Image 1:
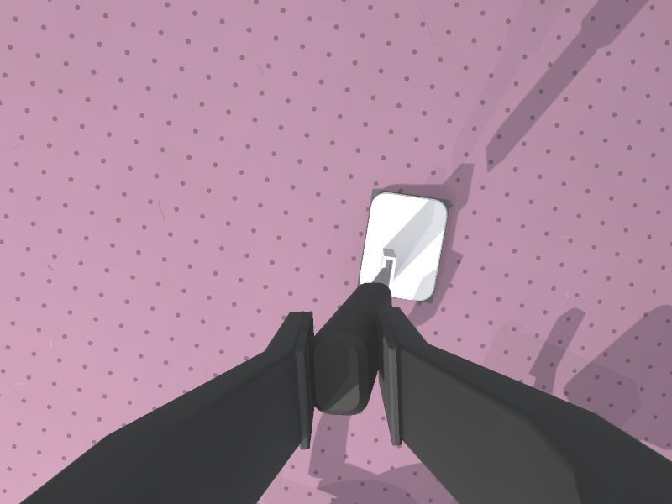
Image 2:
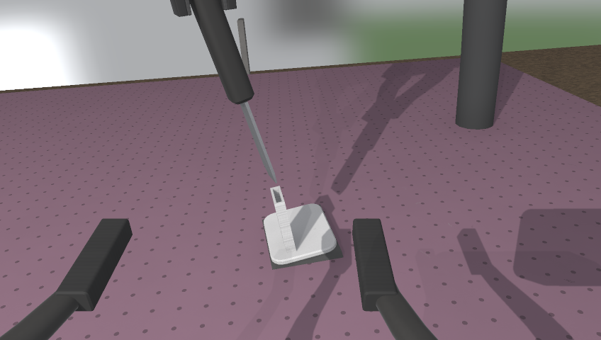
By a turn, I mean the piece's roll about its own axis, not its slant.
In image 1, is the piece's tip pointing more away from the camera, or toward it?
away

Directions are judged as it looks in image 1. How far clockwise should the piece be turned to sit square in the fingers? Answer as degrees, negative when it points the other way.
0
